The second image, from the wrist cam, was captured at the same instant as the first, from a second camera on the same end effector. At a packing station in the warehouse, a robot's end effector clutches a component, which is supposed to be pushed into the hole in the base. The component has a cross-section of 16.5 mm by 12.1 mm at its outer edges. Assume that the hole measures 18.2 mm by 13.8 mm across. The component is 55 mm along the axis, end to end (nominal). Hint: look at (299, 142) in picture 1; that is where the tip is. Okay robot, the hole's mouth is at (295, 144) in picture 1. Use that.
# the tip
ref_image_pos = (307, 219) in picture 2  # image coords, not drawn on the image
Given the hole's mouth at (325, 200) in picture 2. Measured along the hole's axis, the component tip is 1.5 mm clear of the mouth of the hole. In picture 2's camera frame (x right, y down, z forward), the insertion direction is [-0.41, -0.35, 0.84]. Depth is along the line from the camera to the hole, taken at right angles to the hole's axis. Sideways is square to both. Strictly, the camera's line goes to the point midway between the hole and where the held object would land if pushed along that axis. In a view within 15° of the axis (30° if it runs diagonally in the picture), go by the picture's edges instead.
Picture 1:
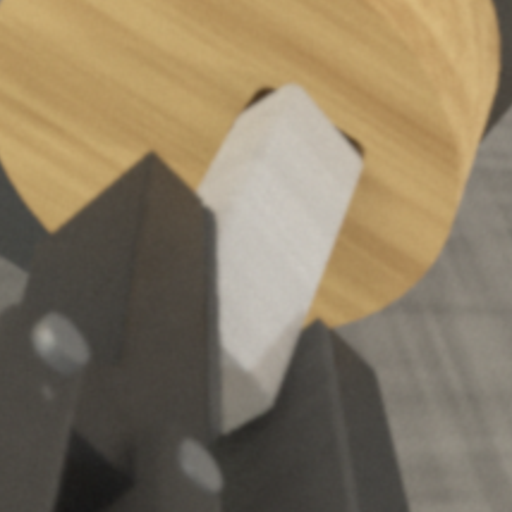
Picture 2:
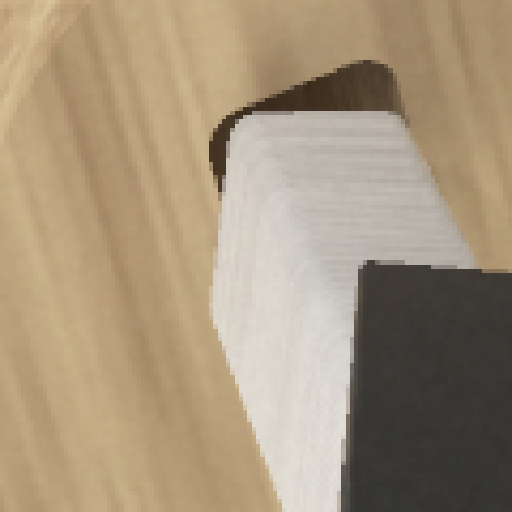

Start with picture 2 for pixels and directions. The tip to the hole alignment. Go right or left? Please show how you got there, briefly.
Tip at (307, 219), hole at (325, 200)
Gap along the axis ≈ 1.5 mm
Pushed straight in, it lands at (299, 209)
Its miss has a component of 25.7 px left
Scale that way ≈ 14.98 px/mm
Offset = 25.7 / 14.98 = 1.7 mm
Final answer: Right

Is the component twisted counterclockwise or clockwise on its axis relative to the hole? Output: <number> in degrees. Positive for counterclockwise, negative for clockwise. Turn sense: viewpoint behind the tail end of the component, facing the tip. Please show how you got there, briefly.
Across its tip, its midline runs from (218, 220) to (394, 217)
Matched to the hole, that would run from (220, 246) to (393, 191)
So it's rolled about 19° clockwise
Final answer: -19

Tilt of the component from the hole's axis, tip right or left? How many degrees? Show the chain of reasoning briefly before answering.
Tip at (307, 219)
10 mm back along its center line: (341, 297)
If it were straight, that would be at (365, 285)
The difference has a component of 25.0 px left
At about 15.72 px/mm, that's 25.0 / 15.72 = 1.6 mm
Its tail end leans asin(1.6 / 10) = 9° that way, so its tip points right
Final answer: Right, 9°

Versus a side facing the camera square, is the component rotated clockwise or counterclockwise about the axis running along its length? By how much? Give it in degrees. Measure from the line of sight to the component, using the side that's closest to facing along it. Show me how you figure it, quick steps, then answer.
Across its tip, its midline runs from (218, 220) to (394, 217)
Square to the camera, that would run from (224, 256) to (390, 182)
So it's rolled about 27° clockwise
Final answer: Clockwise, 27°

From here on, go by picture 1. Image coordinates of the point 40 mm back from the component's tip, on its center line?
(226, 299)

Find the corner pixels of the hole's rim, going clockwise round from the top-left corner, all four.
(263, 80), (372, 149), (326, 206), (221, 139)

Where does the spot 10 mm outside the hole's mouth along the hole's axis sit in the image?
(275, 186)

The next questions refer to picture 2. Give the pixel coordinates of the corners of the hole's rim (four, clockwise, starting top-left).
(199, 125), (389, 48), (444, 271), (263, 349)

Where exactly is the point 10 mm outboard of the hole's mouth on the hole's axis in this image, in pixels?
(383, 265)

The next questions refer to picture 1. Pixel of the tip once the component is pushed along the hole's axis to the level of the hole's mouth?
(302, 136)

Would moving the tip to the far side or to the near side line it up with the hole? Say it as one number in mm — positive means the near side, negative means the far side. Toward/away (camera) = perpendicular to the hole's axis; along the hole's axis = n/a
-1.9

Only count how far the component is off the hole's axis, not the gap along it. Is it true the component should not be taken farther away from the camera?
No

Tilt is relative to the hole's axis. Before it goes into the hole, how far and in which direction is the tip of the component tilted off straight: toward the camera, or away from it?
9° away from the camera
